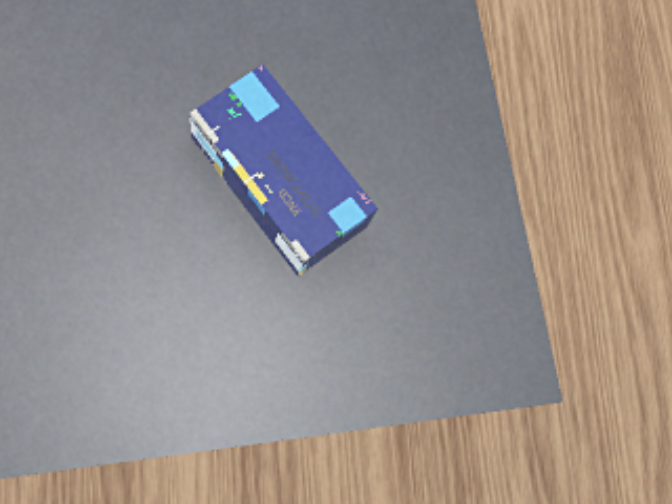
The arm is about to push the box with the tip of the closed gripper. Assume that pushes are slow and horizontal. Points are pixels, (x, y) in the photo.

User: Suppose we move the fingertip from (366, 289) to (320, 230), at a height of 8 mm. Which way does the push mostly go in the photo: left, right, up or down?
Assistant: up

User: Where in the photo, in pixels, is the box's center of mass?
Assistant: (280, 171)

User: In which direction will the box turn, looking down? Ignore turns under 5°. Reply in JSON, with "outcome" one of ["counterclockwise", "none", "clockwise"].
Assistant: {"outcome": "none"}
